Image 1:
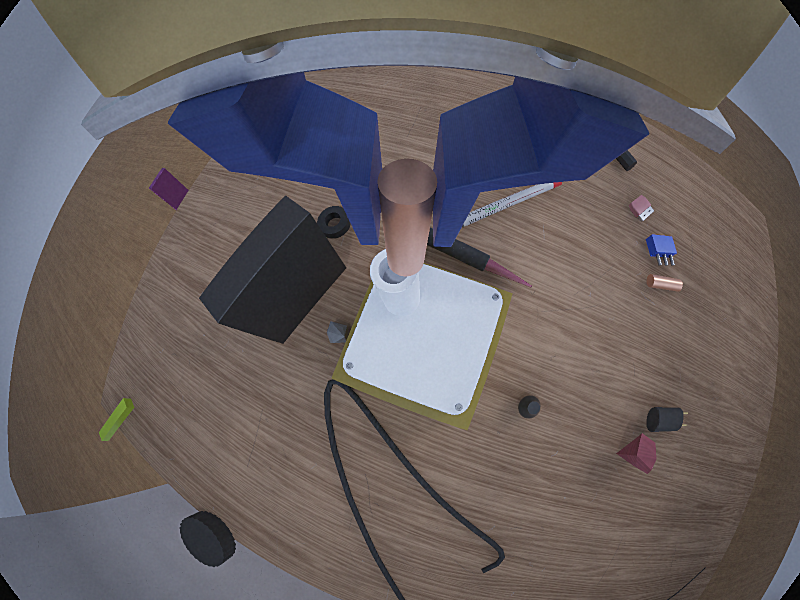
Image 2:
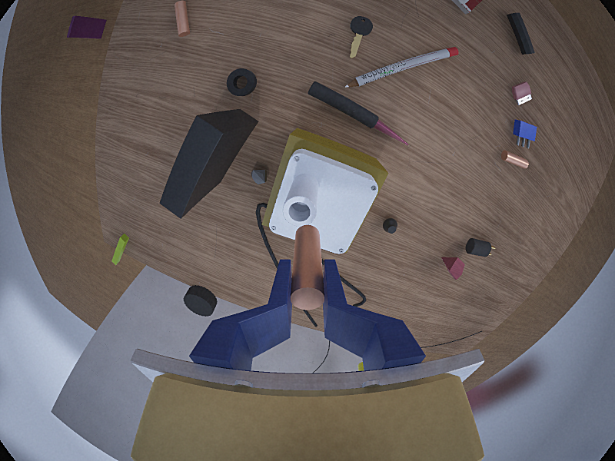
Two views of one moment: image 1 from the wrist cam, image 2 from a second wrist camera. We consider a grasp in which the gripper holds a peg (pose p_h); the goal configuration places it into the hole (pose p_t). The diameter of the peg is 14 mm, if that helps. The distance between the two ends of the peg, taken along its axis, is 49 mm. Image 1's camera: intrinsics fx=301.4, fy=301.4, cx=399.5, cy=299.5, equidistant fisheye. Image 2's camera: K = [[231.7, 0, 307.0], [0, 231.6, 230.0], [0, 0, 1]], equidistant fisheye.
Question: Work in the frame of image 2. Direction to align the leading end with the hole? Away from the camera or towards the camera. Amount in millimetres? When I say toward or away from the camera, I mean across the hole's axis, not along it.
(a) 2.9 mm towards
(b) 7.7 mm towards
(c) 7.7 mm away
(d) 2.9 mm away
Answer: a
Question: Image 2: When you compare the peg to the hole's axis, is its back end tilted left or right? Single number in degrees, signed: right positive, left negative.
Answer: 4
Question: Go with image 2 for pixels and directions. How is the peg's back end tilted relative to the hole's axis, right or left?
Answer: right
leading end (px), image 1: (405, 259)
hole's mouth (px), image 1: (393, 269)
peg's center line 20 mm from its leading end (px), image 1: (406, 235)
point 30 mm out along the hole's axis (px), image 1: (385, 239)
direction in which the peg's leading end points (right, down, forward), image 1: [0.01, 0.26, 0.97]
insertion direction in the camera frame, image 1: [0.08, 0.26, 0.96]
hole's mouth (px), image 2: (299, 212)
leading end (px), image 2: (307, 235)
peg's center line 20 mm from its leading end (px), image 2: (307, 256)
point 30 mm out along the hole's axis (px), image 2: (293, 237)
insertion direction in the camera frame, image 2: [0.07, -0.52, 0.85]
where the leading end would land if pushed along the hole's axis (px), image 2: (309, 217)
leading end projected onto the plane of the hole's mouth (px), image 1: (408, 277)
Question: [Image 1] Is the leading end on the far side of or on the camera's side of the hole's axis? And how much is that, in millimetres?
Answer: camera's side, 5.5 mm
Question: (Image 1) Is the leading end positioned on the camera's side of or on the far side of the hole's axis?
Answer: camera's side
